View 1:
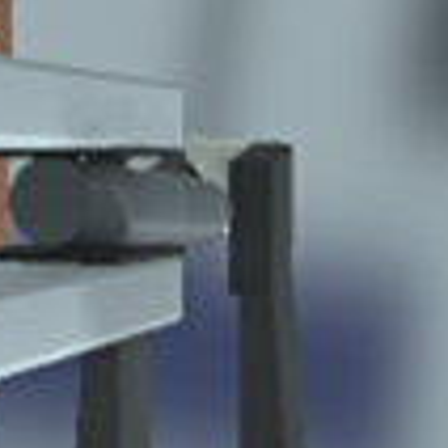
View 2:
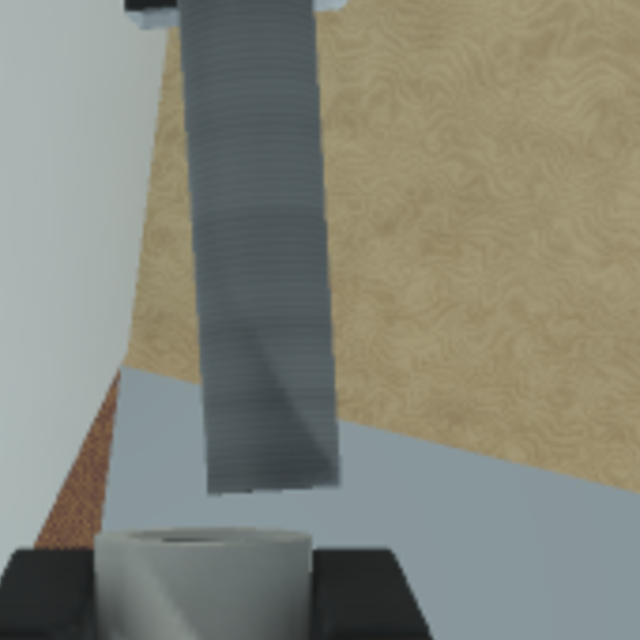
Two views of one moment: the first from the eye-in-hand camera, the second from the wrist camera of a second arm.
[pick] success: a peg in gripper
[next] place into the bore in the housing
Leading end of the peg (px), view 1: (199, 211)
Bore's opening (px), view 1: (172, 190)
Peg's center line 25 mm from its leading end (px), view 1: (147, 207)
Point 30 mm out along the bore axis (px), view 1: (118, 195)
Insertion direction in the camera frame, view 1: [0.28, 0.00, 0.96]
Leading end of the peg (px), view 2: (274, 490)
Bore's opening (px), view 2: (203, 535)
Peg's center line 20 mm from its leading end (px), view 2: (259, 237)
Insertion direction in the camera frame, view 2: [0.00, 0.99, 0.14]
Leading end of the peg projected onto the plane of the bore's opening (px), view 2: (274, 538)
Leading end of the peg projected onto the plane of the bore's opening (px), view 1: (204, 210)
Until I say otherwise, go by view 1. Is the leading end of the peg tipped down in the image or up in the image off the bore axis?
Down
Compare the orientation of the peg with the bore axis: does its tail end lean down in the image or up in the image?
Up
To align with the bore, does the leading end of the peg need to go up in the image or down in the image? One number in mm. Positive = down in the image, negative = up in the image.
-3.3
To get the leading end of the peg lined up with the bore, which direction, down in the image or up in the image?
Up
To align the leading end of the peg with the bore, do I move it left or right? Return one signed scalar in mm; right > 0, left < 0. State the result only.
-5.6
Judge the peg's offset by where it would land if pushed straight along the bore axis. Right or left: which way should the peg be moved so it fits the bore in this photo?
left
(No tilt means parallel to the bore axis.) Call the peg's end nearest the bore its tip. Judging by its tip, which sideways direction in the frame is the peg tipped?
Right
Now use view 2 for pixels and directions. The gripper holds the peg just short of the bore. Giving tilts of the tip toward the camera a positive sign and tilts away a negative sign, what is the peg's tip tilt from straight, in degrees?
+3°
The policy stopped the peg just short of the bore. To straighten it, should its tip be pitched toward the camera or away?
Its tip should be pitched away from the camera.
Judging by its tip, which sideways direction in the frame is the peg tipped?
Right
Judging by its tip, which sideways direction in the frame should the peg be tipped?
Left
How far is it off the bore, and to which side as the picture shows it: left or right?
5.8 mm to the right
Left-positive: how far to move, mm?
5.8 mm
